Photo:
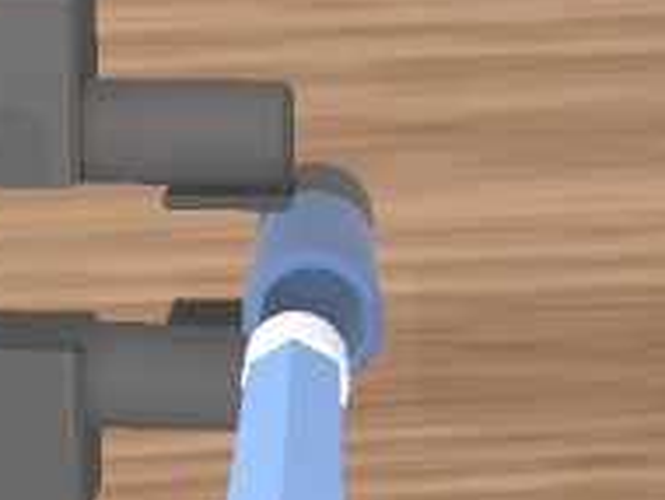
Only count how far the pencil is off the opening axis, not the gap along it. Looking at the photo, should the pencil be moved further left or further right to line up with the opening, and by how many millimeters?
Further right, 1.4 mm
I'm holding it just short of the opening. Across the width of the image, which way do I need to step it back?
To the right.
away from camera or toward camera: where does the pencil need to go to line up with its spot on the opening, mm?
toward camera, 1.2 mm
